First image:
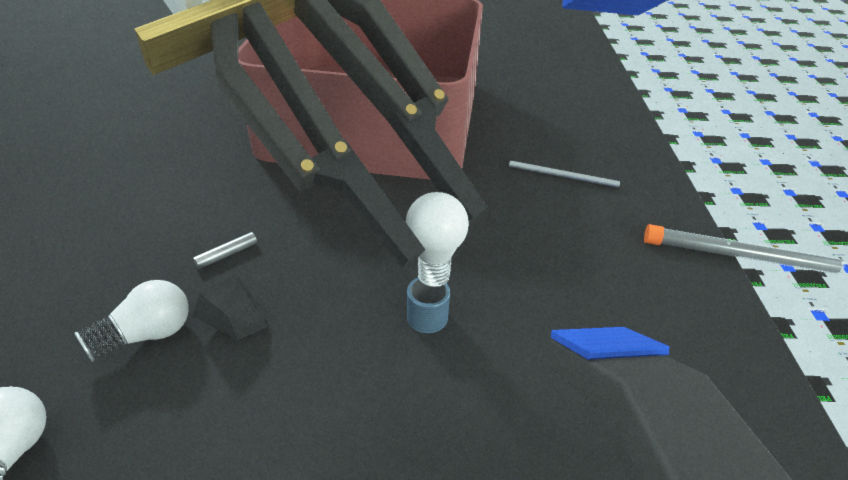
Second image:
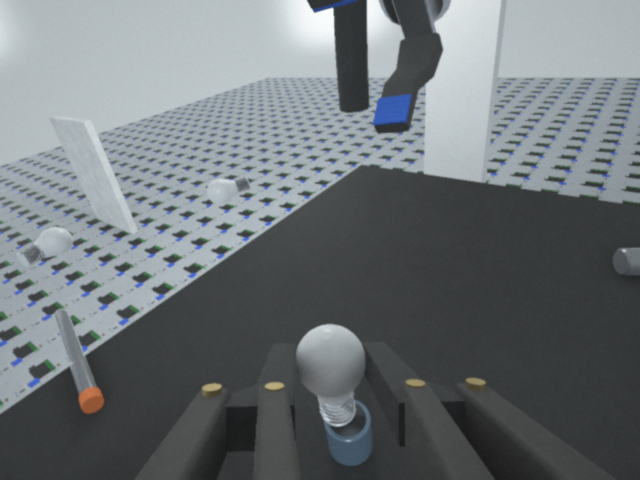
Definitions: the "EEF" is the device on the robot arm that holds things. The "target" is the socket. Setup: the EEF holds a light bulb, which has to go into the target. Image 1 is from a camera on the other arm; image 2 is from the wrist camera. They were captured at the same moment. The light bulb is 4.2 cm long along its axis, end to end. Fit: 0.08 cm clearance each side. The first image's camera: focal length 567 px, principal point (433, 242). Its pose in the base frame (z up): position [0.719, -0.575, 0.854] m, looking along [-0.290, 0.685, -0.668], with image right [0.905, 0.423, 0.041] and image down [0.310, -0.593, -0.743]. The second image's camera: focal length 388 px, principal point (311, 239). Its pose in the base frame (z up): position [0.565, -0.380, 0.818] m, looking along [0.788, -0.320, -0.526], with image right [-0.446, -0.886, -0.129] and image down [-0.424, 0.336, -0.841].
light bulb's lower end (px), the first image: (433, 276)
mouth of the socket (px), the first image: (428, 290)
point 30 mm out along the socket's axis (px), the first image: (431, 239)
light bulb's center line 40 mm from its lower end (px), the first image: (438, 203)
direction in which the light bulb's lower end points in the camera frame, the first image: [-0.04, 0.74, 0.67]
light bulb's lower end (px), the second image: (338, 411)
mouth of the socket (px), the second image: (347, 418)
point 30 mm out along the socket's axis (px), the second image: (340, 369)
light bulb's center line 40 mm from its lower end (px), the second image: (327, 339)
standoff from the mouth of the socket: 6.4 mm
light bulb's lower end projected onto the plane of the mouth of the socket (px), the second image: (339, 420)
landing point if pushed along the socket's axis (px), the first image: (433, 286)
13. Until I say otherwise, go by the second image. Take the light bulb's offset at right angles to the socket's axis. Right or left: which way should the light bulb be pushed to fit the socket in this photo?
It should be pushed to the right.
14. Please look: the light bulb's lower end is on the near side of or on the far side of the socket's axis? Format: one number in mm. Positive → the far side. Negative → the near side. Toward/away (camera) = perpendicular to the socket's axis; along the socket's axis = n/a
-0.5
